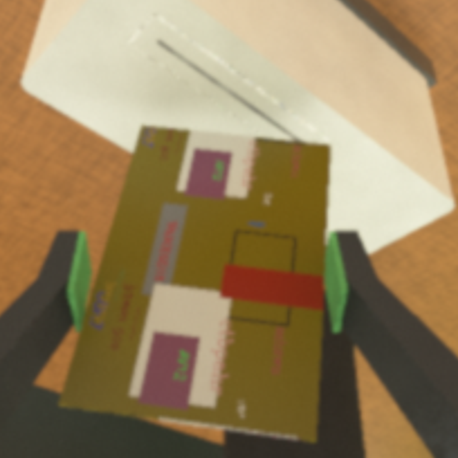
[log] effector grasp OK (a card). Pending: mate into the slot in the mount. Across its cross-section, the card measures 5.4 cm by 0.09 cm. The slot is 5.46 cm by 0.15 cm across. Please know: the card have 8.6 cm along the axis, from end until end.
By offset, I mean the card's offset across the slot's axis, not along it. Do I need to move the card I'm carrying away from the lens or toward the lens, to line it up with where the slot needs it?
I need to move it toward the lens.
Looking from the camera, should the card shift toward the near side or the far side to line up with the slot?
Near side
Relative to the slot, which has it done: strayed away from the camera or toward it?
away
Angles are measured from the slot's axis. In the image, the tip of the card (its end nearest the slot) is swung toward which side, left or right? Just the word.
right
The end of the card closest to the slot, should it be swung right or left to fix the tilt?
It should be swung left.
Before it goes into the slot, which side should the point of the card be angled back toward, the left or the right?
It should be angled back toward the left.
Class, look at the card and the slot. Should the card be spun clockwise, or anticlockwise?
clockwise
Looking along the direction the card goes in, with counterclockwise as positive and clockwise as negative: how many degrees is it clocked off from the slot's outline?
41°
